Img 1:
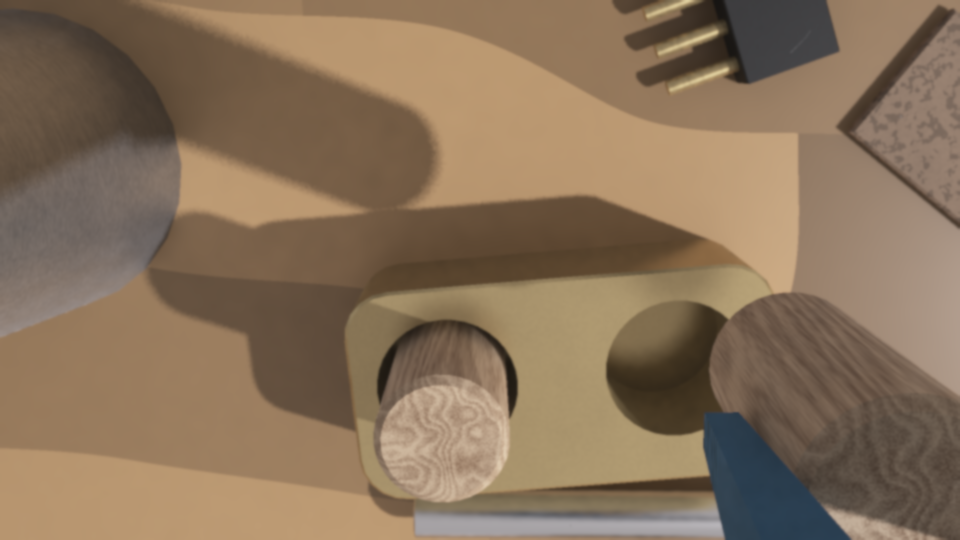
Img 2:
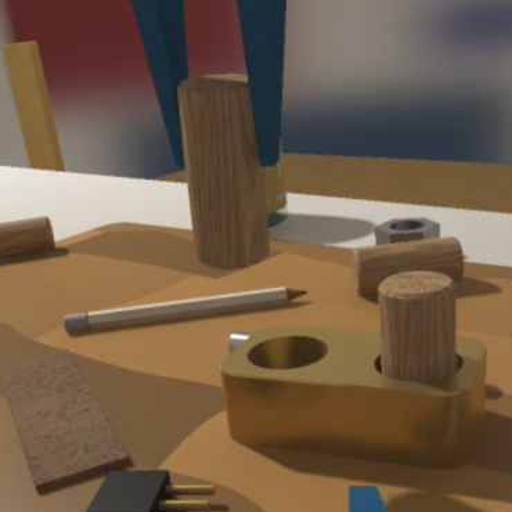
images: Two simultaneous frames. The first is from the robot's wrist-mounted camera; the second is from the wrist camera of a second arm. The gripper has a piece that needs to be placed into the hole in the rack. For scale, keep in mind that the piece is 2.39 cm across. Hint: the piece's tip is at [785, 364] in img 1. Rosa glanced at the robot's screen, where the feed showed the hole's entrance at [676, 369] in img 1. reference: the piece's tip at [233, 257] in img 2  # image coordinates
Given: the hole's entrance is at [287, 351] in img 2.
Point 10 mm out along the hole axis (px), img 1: [687, 386]
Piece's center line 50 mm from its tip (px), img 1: [900, 496]
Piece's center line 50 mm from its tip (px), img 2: [219, 92]
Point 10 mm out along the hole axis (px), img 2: [284, 325]
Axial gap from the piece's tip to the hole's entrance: 38 mm
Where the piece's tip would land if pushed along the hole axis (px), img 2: [246, 365]
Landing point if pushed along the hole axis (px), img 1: [723, 302]

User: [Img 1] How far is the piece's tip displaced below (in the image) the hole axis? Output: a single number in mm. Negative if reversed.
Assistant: -14

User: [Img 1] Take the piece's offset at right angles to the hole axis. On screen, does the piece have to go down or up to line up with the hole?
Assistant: Down

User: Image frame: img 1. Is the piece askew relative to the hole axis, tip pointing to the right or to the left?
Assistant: Right

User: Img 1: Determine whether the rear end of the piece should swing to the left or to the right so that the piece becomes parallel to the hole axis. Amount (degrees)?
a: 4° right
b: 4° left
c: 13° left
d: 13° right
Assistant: a

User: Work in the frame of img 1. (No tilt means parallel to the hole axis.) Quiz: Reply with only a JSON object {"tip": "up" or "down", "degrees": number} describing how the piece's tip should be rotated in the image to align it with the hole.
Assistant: {"tip": "up", "degrees": 3}

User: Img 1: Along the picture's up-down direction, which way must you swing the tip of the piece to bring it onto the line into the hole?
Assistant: Upward

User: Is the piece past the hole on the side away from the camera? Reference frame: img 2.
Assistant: No

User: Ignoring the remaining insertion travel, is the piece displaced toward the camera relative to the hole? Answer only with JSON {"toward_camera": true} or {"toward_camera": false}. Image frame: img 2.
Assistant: {"toward_camera": true}

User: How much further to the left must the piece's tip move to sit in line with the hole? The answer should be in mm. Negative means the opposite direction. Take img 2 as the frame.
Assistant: -15

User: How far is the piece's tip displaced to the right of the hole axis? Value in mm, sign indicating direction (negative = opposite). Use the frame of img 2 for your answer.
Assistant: -15
